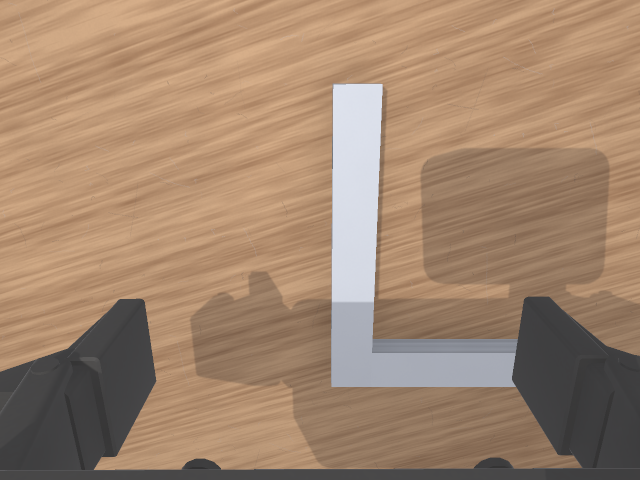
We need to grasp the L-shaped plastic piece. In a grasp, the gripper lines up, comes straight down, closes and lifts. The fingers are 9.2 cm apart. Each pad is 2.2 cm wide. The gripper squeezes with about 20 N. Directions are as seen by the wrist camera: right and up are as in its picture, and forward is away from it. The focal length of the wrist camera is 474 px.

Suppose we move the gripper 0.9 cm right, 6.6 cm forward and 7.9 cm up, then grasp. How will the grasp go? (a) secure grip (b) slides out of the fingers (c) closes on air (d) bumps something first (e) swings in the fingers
a

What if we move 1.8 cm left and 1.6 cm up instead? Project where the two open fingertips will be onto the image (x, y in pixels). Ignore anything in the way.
(77, 279) and (443, 277)

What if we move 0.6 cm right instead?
(176, 341) and (542, 339)

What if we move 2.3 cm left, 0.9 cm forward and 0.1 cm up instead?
(77, 331) and (418, 329)
